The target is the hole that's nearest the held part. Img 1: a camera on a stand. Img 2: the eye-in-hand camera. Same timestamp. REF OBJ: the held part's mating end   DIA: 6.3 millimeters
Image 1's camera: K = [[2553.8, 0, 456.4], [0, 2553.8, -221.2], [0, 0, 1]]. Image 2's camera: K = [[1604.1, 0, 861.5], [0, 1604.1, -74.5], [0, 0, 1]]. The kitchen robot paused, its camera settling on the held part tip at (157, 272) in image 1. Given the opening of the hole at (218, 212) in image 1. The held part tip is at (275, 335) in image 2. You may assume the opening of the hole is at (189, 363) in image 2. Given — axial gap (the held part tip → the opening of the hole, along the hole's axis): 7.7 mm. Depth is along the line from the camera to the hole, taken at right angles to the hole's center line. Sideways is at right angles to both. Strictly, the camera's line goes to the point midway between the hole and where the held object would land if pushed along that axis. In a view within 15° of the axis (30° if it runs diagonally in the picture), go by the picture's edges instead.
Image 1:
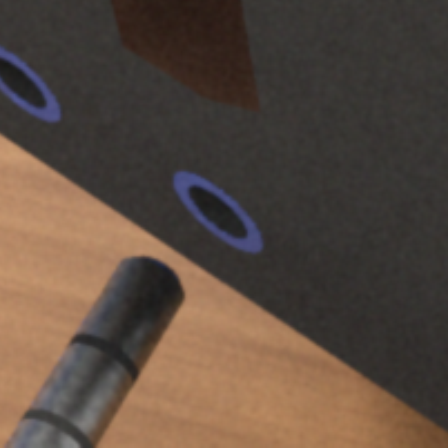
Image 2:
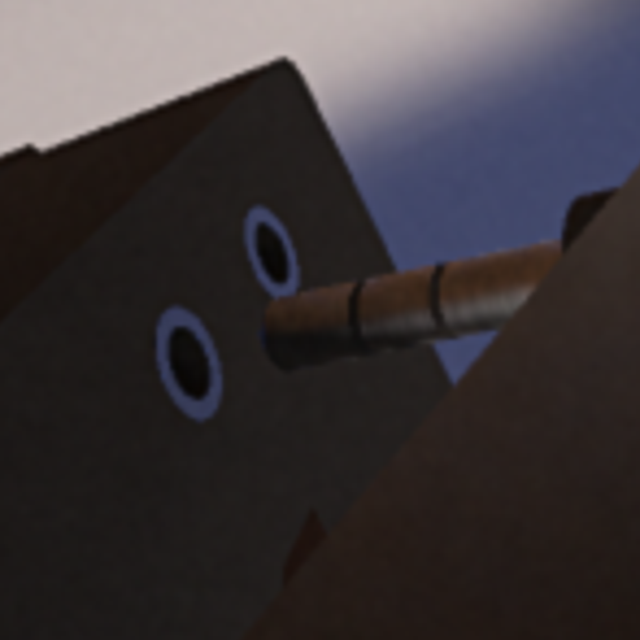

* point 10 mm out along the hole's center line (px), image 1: (143, 298)
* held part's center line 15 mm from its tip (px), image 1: (68, 417)
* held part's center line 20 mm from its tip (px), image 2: (486, 293)
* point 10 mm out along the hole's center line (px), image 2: (296, 321)
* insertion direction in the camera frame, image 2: [-0.93, 0.36, 0.03]
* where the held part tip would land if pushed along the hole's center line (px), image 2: (193, 367)
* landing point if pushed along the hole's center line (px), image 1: (214, 206)

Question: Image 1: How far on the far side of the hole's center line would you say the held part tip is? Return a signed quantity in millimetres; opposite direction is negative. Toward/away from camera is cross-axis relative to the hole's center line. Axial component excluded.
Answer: 0

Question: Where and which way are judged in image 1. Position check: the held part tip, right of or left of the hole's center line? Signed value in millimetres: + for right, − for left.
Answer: -1

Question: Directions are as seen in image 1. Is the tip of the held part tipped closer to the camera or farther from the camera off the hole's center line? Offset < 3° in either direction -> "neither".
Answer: farther
